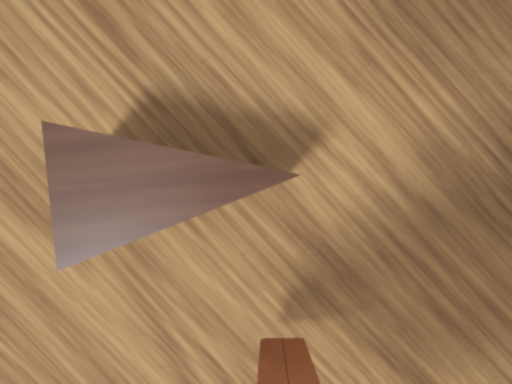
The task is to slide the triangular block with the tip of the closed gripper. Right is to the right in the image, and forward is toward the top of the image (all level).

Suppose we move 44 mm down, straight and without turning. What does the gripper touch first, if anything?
The table

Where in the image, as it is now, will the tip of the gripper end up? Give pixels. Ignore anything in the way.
(273, 301)

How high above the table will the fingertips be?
-28 mm
